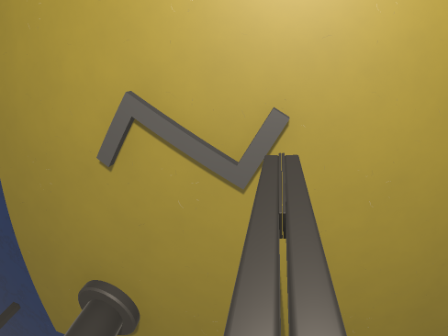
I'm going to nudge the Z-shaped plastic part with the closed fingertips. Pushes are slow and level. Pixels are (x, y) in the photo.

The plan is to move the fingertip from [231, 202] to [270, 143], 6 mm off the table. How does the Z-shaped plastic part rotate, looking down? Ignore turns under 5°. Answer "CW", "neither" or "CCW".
CCW
